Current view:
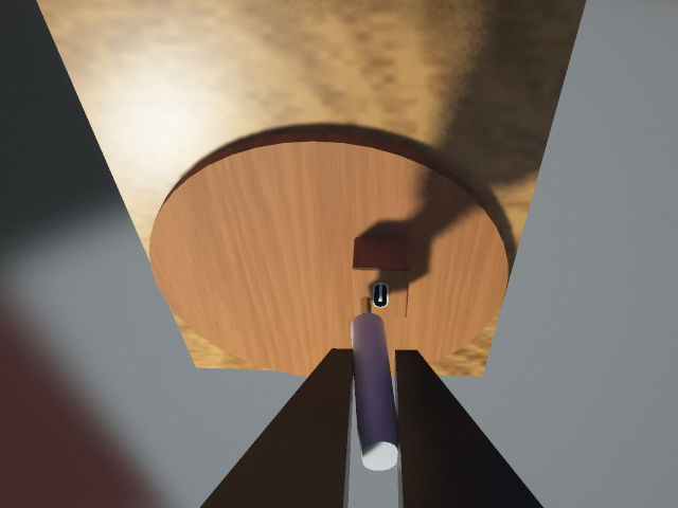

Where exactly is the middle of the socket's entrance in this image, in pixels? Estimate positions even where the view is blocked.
(380, 295)
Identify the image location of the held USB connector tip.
(365, 308)
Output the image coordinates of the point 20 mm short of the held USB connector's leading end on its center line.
(371, 370)
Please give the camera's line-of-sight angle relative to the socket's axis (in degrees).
51°
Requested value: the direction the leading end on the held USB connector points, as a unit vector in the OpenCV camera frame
[-0.03, -0.59, 0.81]
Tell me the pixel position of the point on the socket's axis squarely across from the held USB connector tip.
(380, 305)
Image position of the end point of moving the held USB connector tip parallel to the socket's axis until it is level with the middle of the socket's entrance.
(365, 298)
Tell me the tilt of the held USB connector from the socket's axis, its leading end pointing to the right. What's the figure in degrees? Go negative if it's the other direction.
-5
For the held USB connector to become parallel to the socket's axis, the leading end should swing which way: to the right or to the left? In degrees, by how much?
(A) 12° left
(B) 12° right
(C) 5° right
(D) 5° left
C
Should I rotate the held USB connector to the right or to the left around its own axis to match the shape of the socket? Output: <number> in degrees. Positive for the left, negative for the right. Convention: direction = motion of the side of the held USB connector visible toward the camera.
0
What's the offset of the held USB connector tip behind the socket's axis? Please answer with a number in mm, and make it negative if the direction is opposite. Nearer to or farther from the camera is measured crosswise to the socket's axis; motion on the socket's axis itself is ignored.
1
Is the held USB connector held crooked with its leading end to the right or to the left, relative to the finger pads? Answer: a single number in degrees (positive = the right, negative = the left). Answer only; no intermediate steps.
-5
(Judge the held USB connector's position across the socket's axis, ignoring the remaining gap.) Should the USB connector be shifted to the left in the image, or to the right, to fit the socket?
It should be shifted to the right.
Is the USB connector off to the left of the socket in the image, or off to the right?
It's off to the left.
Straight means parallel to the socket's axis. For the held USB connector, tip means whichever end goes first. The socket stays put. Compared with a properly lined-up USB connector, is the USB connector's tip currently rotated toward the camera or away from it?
The tip is rotated 10° away from the camera.
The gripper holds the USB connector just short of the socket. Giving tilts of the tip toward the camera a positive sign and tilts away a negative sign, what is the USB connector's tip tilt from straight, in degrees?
-10°
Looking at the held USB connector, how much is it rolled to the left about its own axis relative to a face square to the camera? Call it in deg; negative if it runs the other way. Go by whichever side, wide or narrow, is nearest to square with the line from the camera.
-3
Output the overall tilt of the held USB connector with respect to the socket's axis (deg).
11°
